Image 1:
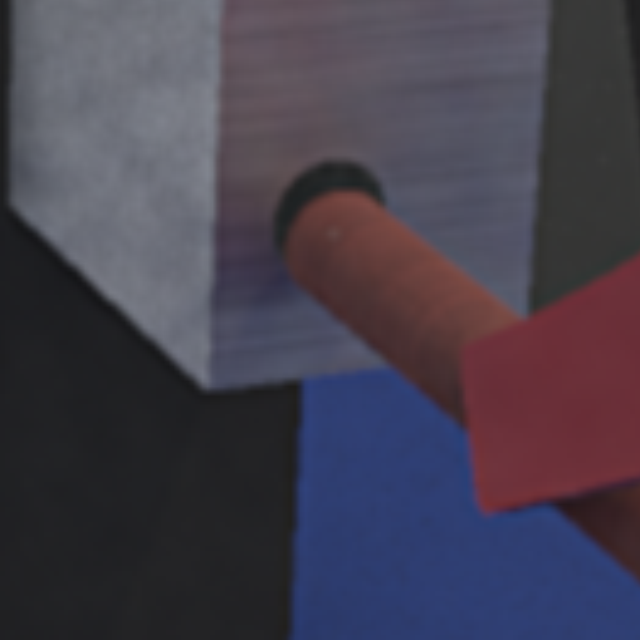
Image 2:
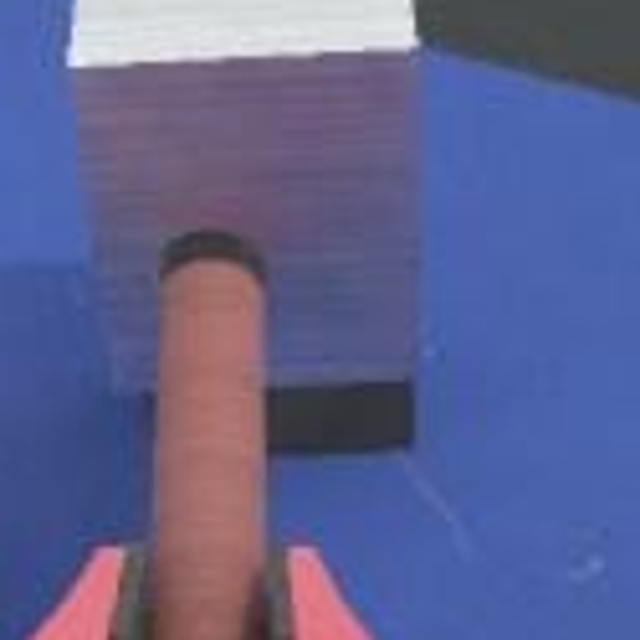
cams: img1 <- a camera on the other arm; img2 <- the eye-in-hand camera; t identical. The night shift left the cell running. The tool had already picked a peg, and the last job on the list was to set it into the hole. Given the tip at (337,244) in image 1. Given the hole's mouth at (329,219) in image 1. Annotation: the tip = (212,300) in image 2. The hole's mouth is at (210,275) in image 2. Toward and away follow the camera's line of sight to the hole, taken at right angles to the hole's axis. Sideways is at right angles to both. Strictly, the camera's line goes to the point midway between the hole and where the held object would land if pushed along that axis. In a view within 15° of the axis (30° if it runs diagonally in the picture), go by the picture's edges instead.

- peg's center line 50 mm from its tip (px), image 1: (583,448)
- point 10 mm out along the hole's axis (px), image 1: (373,253)
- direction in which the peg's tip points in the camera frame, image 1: [-0.42, -0.39, 0.82]
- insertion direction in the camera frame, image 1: [-0.42, -0.37, 0.83]
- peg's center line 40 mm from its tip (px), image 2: (208,573)
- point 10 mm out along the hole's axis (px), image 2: (209,334)
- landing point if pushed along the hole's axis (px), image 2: (212,289)
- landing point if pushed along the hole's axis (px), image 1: (329,238)

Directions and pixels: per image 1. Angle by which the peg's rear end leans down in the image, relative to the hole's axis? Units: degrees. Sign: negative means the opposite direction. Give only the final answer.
1

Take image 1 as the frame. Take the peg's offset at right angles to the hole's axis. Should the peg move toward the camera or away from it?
toward

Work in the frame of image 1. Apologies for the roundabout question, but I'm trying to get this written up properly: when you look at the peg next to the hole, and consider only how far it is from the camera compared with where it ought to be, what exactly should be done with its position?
Move it closer to the camera

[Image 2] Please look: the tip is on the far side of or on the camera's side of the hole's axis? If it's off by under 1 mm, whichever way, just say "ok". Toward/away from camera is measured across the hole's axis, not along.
far side

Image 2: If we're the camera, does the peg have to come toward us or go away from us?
toward us
